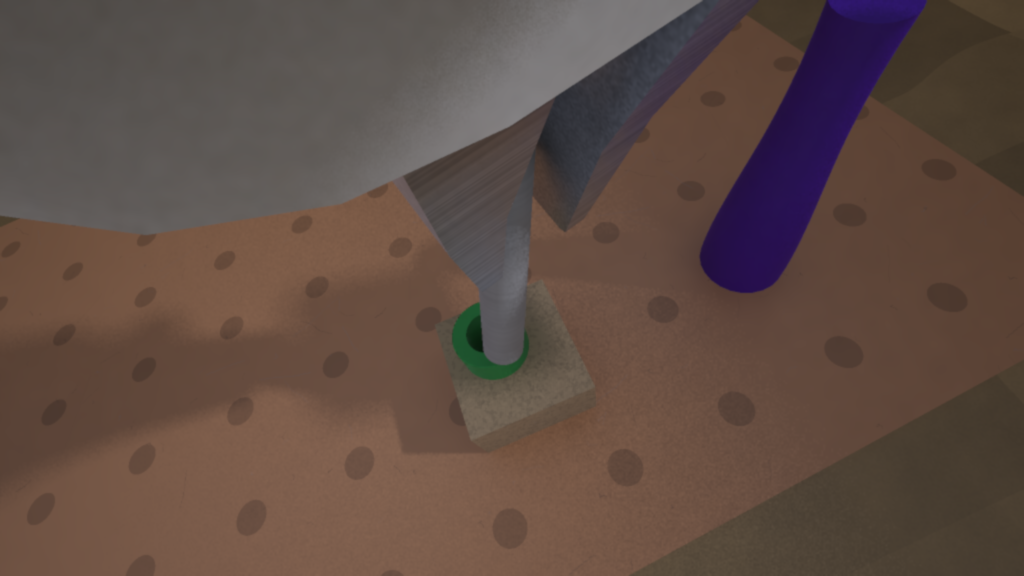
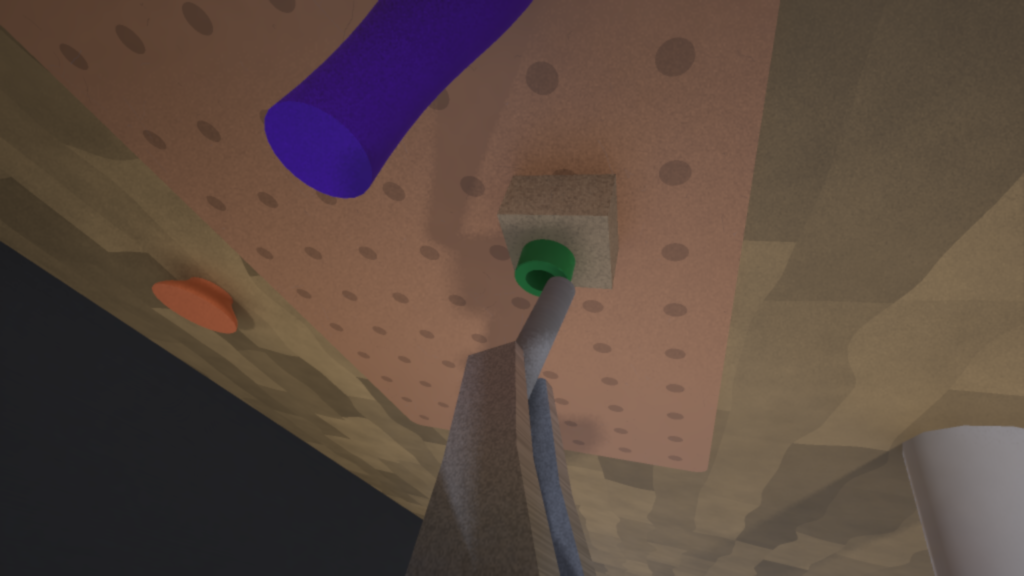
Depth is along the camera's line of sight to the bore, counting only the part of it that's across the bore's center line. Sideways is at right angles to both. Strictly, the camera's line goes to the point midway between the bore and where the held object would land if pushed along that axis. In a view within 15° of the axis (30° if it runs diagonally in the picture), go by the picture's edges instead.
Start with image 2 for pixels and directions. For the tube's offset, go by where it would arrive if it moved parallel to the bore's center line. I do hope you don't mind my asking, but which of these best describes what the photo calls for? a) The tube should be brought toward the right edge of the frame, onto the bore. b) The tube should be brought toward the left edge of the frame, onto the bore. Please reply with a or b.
b
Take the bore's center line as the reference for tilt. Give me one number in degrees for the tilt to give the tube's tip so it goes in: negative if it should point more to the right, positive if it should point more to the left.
+8°
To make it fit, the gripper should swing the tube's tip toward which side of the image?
Left
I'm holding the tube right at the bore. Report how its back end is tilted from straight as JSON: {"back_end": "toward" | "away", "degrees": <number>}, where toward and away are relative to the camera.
{"back_end": "toward", "degrees": 11}
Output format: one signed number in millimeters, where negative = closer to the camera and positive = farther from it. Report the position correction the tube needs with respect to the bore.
5.8
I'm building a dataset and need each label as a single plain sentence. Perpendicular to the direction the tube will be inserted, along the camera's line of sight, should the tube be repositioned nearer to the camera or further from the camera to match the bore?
It should be repositioned further from the camera.
